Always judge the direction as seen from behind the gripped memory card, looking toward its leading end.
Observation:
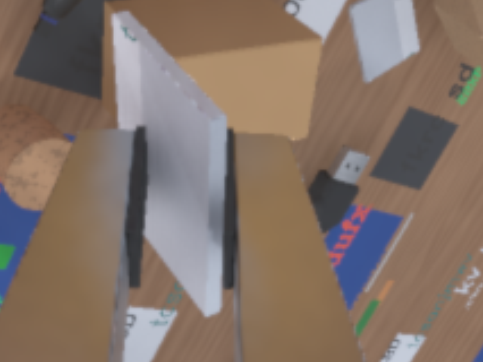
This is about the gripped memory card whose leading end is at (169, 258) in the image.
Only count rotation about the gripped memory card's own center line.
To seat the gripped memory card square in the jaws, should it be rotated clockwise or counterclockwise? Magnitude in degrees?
30 degrees clockwise

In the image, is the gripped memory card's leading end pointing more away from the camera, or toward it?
Away
